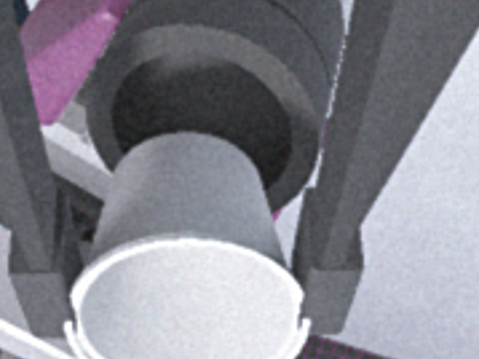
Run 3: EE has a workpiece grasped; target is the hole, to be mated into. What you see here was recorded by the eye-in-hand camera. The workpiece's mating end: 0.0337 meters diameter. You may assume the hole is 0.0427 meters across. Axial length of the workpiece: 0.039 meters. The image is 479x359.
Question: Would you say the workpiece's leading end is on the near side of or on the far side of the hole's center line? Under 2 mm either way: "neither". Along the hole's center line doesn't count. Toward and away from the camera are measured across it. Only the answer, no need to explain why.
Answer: far side
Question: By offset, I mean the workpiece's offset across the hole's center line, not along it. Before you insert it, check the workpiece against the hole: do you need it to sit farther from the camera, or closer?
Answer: Closer
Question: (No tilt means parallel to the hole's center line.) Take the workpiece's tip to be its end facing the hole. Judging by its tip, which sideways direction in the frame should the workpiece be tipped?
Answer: Right
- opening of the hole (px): (200, 134)
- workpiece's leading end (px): (185, 193)
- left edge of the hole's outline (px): (113, 101)
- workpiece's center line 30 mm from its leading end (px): (187, 292)
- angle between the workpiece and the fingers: 75°
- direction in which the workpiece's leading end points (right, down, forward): [-0.02, -0.76, 0.65]
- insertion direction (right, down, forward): [0.22, -0.73, 0.64]
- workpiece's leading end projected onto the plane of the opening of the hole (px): (200, 152)
